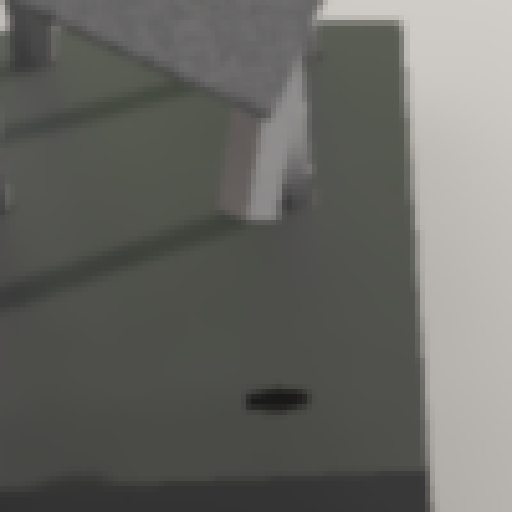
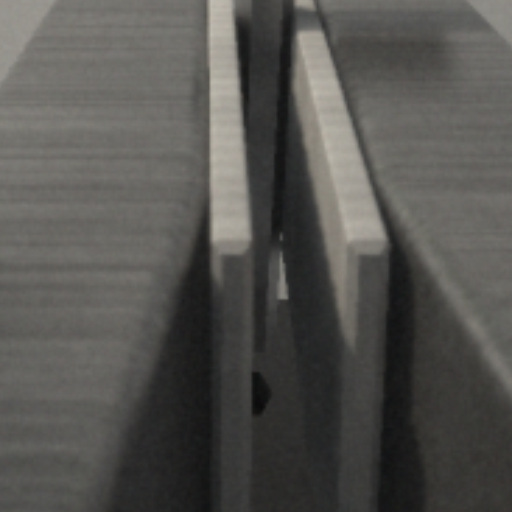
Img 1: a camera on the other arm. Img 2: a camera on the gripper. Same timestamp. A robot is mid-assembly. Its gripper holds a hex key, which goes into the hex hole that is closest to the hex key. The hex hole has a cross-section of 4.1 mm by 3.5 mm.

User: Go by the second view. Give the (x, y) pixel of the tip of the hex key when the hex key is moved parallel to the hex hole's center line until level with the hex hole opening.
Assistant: (246,401)
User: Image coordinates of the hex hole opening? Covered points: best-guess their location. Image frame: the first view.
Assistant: (277,400)
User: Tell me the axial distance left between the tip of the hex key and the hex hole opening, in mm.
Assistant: 10.3 mm
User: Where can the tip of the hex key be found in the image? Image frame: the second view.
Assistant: (251,337)
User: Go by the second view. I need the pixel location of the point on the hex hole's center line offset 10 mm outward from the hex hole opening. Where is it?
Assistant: (251,331)
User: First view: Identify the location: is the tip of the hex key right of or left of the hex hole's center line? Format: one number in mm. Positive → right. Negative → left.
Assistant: -0.7
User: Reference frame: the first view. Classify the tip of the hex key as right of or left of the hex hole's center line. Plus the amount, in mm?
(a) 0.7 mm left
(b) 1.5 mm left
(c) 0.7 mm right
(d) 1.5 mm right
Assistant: a
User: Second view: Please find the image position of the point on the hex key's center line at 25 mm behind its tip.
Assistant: (263,53)
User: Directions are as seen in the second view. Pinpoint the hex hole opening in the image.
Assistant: (247,393)
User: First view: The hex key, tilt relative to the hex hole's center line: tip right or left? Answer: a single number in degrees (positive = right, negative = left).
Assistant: -14
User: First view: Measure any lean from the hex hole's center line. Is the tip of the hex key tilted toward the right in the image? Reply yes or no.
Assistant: no
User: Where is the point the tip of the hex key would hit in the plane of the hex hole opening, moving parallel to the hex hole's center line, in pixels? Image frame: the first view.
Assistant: (265,400)
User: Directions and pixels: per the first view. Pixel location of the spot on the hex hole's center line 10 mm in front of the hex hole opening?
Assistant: (260,220)
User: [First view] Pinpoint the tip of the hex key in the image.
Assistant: (247,214)
